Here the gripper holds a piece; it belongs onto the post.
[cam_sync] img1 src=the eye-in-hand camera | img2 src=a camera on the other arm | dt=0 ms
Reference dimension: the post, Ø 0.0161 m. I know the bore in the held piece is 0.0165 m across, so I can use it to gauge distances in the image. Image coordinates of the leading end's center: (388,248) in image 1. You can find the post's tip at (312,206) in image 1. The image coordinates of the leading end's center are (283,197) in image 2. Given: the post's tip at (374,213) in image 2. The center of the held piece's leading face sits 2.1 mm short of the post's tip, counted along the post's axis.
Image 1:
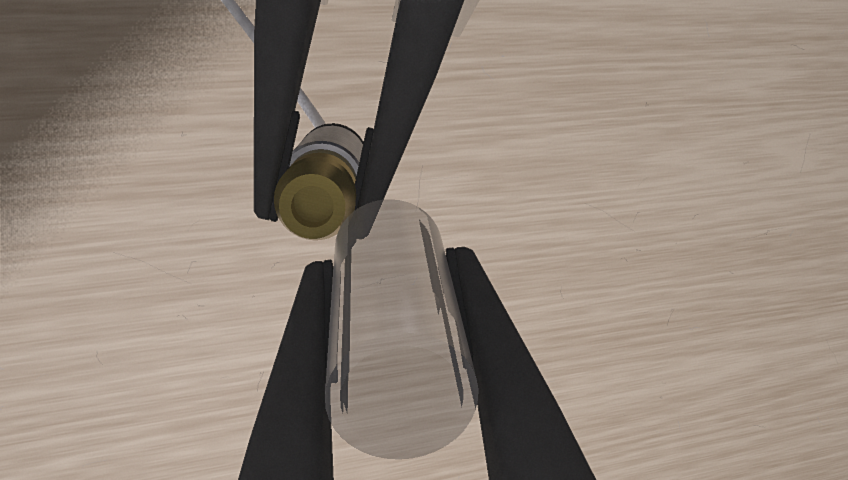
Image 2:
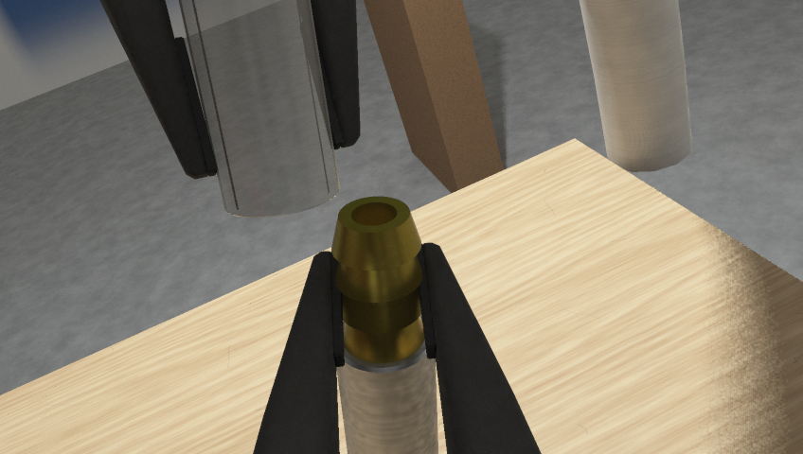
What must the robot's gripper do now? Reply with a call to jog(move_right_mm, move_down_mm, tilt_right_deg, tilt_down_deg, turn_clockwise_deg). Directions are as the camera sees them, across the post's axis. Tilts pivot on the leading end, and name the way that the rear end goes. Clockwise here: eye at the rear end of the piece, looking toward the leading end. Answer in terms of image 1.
jog(-14.3, -7.9, -1, -11, 0)
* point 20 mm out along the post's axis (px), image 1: (302,229)
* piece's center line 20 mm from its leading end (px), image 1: (393,300)
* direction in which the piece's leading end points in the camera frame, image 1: [-0.08, -0.41, 0.91]
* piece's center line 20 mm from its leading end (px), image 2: (261,84)
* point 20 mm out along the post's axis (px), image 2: (365,104)
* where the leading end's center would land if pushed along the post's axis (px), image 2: (284,208)
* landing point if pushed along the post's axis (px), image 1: (388,246)
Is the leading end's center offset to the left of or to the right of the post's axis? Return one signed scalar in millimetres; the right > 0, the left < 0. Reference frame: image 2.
-15.4
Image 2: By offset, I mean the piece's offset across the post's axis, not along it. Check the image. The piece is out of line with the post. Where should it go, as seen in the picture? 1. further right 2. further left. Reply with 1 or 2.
1
